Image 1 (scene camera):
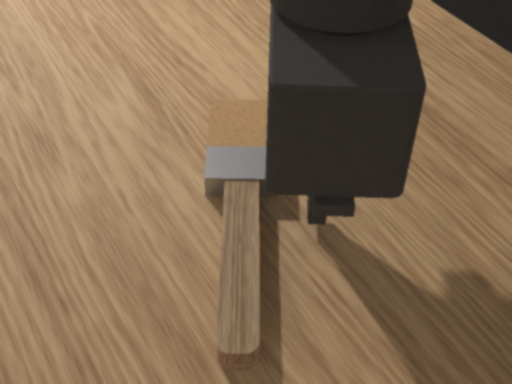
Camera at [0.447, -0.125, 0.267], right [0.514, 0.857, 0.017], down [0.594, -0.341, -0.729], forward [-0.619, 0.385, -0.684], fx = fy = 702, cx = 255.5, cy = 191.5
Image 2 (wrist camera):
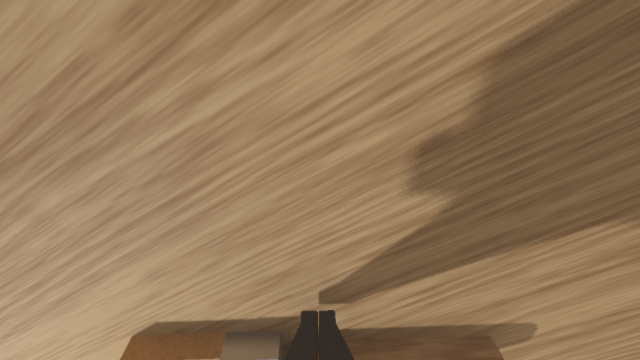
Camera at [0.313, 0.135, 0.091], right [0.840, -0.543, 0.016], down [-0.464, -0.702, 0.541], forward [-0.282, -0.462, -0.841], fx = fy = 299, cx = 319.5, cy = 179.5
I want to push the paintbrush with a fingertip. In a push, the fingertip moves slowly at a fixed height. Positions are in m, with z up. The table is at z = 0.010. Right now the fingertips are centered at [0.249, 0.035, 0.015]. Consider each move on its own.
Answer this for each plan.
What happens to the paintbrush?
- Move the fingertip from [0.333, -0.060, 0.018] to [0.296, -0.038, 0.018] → It slides along with almost no turn.
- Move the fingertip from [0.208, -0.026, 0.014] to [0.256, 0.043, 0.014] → It slides, and turns counterclockwise by about 40° (seen from above).
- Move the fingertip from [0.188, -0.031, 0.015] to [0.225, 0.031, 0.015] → It slides, and turns clockwise by about 25° (seen from above).
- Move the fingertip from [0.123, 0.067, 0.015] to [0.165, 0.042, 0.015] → It slides along with almost no turn.
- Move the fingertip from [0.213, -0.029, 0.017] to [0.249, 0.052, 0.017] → It slides, and turns counterclockwise by about 45° (seen from above).
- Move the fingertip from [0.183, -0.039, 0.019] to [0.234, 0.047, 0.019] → It slides, and turns clockwise by about 35° (seen from above).
